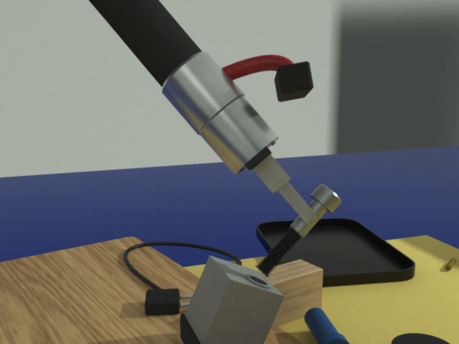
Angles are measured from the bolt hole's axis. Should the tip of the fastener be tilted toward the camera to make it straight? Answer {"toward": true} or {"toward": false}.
{"toward": false}
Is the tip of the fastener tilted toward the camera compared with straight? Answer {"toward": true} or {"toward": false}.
{"toward": true}
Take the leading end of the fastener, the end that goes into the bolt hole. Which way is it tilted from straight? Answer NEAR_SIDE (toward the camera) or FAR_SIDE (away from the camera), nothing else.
NEAR_SIDE
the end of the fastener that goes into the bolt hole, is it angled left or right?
left
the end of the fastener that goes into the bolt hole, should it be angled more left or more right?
right
